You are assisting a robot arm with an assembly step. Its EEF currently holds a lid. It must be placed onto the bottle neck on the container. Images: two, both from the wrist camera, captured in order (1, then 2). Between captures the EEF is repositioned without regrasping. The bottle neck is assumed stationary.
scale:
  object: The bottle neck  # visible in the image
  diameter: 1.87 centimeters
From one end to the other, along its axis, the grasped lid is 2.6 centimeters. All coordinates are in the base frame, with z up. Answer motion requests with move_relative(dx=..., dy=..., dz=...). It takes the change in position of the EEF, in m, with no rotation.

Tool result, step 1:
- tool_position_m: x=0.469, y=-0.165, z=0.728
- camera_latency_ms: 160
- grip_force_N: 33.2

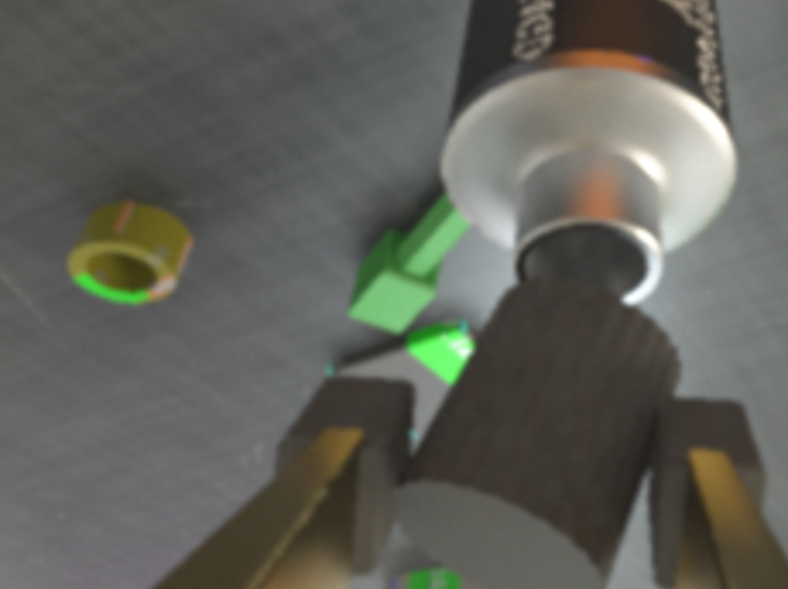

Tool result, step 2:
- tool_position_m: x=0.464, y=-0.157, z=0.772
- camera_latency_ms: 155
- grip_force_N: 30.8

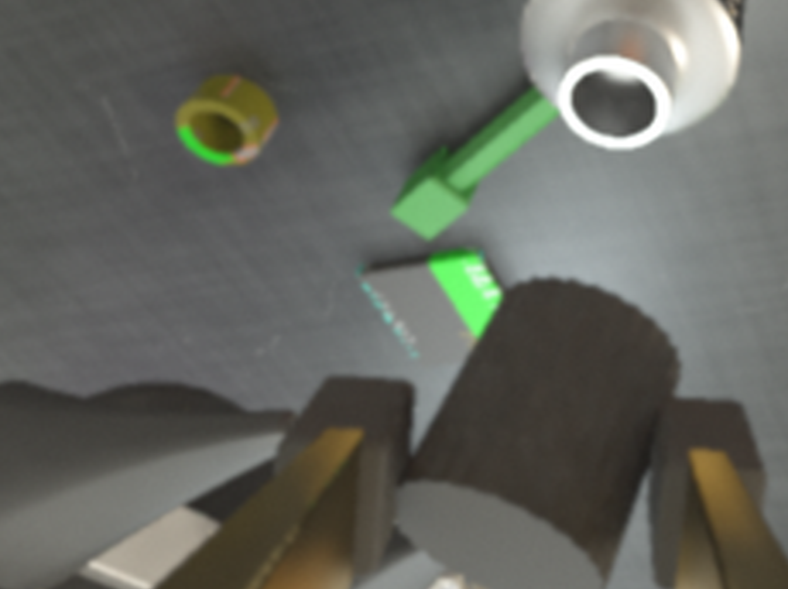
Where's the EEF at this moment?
x=0.464, y=-0.157, z=0.772

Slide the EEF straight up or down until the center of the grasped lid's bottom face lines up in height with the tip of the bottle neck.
move_relative(dx=0.000, dy=0.000, dz=-0.049)

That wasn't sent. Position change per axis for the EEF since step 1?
x=-0.005, y=0.008, z=0.044

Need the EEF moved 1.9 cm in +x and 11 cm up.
move_relative(dx=0.019, dy=0.000, dz=0.110)

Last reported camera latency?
155 ms
